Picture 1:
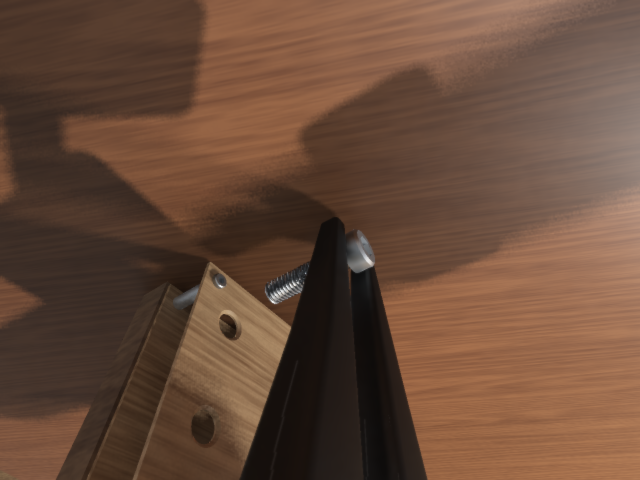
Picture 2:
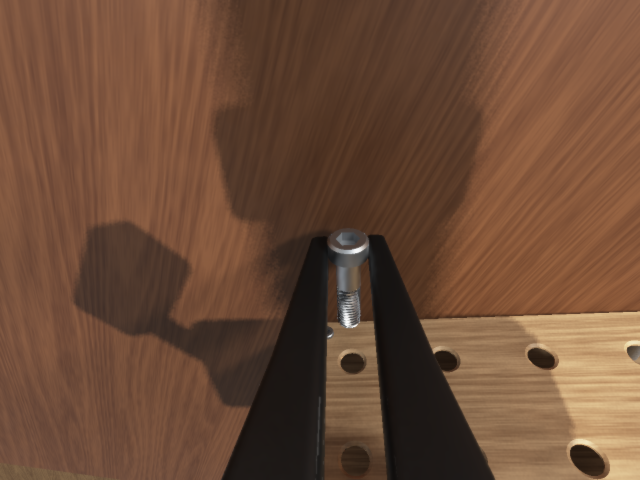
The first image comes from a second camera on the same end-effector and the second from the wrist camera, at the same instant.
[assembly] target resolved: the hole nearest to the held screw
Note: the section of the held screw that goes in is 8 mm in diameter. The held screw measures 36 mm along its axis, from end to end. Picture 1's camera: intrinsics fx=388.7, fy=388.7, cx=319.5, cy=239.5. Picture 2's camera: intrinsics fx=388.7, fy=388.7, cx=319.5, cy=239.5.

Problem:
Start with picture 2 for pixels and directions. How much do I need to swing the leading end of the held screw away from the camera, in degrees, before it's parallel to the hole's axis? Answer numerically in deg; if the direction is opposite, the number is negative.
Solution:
4

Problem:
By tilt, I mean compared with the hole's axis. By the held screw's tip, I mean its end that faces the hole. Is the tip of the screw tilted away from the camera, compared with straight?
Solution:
No

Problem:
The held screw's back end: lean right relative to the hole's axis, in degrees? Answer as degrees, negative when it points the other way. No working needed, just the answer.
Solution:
3

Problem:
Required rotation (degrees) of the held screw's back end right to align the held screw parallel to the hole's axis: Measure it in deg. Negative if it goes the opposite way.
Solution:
-3

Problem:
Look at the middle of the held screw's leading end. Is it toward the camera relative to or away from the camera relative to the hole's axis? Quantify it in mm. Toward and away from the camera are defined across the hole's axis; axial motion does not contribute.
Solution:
Away, 5 mm

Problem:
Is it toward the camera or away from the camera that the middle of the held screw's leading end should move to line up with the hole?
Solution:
Toward
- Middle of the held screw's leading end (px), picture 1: [271, 293]
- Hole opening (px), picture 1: [230, 324]
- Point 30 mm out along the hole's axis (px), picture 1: [300, 291]
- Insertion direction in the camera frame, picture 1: [-0.81, 0.43, 0.40]
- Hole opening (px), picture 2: [351, 361]
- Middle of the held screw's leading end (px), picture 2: [348, 320]
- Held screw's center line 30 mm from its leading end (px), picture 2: [348, 254]
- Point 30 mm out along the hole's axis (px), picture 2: [347, 309]
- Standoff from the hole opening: 18 mm
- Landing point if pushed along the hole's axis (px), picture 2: [351, 348]
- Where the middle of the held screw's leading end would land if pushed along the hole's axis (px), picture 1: [233, 312]
